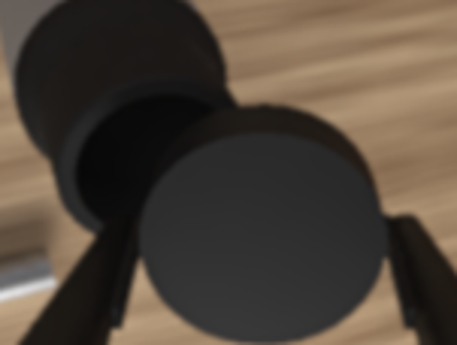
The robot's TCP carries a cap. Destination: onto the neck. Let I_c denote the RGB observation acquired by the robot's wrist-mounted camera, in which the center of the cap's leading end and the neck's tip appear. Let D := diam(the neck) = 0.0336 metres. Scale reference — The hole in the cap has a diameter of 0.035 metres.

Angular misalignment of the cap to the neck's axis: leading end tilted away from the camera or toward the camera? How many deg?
Away, 16 degrees
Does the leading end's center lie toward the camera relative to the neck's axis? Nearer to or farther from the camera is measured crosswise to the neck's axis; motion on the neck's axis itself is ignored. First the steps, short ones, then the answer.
Leading end at [263, 210], neck at [159, 168]
Gap along the axis ≈ 8.4 mm
Pushed straight on, it lands at [247, 182]
Its miss has a component of 52.2 px away from the camera
Scale that way ≈ 4.66 px/mm
Offset = 52.2 / 4.66 = 11.2 mm
=> No
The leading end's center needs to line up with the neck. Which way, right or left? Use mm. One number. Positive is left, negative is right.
12.2
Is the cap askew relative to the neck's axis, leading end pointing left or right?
Right
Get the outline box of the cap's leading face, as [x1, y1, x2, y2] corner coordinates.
[149, 103, 377, 304]
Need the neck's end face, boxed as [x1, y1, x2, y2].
[59, 80, 251, 245]
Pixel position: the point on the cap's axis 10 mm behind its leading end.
[263, 241]
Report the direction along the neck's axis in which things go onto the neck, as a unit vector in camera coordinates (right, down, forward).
[-0.33, -0.60, 0.73]
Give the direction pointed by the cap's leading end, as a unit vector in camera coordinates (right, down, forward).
[0.00, -0.50, 0.87]
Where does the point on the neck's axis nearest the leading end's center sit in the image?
[172, 197]
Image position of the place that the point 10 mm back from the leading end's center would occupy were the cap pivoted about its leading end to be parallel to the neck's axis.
[284, 247]
